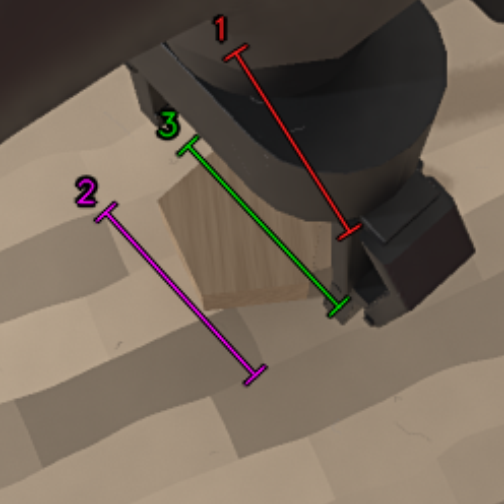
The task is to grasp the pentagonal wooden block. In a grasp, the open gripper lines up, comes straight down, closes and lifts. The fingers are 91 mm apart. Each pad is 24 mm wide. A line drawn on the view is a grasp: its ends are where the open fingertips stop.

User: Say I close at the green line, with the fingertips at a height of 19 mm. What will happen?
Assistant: It's held firmly, and lifts cleanly.
